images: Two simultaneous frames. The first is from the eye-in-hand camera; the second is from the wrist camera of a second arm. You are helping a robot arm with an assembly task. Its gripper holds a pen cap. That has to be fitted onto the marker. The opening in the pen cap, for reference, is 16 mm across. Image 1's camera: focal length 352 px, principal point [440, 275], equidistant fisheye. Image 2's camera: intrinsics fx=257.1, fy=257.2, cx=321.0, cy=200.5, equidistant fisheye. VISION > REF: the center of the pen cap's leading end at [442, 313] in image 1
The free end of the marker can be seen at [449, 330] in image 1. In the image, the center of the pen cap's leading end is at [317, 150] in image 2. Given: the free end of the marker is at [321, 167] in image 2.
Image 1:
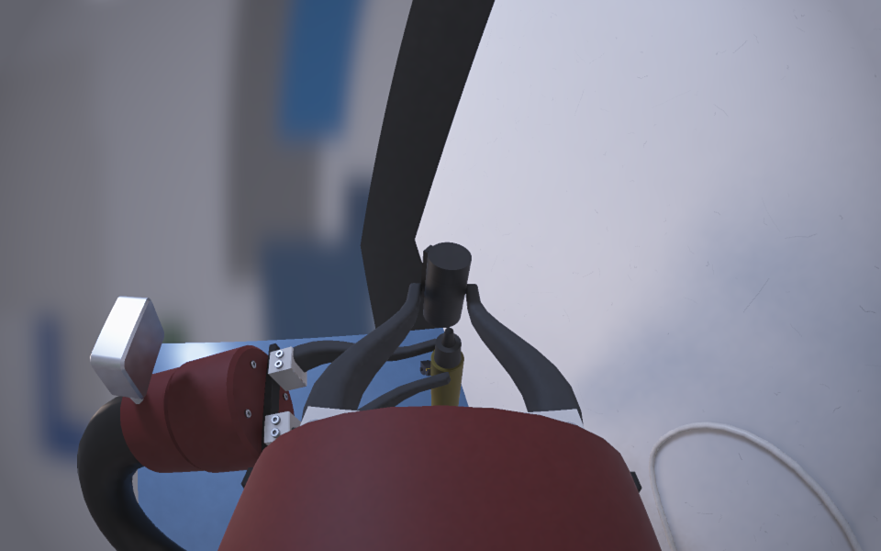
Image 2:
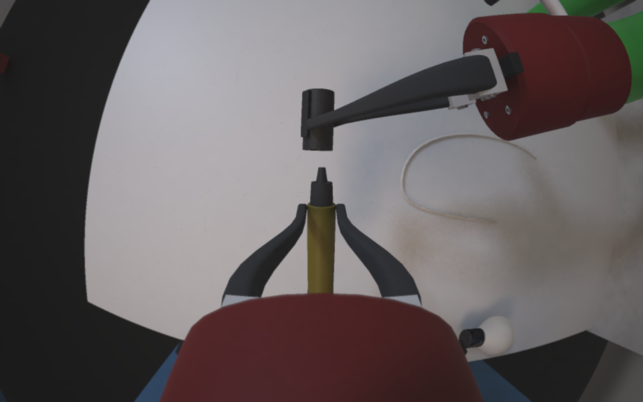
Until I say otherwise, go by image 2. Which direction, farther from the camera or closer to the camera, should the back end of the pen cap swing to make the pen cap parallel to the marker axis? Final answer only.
closer
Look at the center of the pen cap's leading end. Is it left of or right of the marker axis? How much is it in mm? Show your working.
Leading end at [317, 150], marker at [321, 167]
Gap along the axis ≈ 10.9 mm
Pushed straight on, it lands at [317, 167]
Its miss has a component of 4.5 px left
Scale that way ≈ 1.6 px/mm
Offset = 4.5 / 1.6 = 2.8 mm
So: left, 2.8 mm
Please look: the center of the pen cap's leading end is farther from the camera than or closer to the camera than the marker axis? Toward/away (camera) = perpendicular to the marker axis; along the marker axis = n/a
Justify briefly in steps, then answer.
Image 2: leading end at [317, 150], marker at [321, 167]
Image 1: leading end at [442, 313], marker at [449, 330]
Let g be the gap along the axis, d the offset away from image 2's camera, and s the offset to the right in image 2
s ≈ -2.8 mm
In image 2 it looks 10.5 mm out along the axis: 1.0 g + 0.1 d = 10.5
In image 1 it looks -4.0 mm across the axis (right is positive): 0.96 d + 0.29 s = -4.0
Solving: g = 10.8 mm, d = -3.3 mm
So: closer
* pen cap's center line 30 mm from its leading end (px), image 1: [448, 267]
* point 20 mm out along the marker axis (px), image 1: [450, 303]
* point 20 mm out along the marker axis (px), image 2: [322, 135]
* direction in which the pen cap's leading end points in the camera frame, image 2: [-0.03, 0.99, 0.16]
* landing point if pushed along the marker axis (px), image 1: [441, 327]
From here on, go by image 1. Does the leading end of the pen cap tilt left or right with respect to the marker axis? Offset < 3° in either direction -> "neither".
left
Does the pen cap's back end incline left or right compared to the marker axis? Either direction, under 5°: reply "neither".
neither
